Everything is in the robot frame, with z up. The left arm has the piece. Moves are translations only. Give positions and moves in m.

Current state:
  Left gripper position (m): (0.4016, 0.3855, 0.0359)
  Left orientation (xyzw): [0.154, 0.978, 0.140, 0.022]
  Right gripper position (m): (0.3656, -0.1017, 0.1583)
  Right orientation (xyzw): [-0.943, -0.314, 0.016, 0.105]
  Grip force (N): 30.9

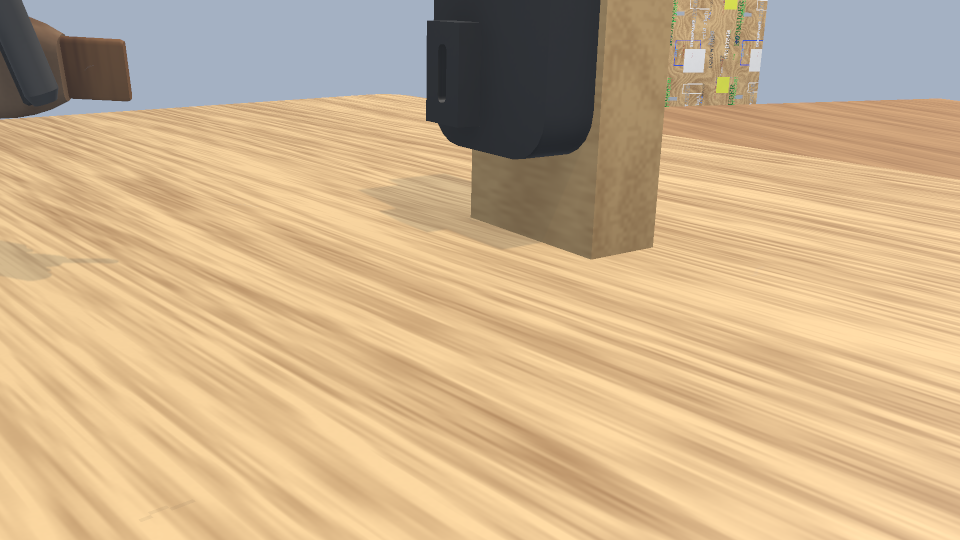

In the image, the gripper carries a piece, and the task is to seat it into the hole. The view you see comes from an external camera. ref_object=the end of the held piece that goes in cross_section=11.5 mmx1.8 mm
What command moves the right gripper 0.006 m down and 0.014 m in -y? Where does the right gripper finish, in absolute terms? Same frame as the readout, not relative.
(0.3656, -0.1157, 0.1523)

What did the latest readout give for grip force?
30.9 N
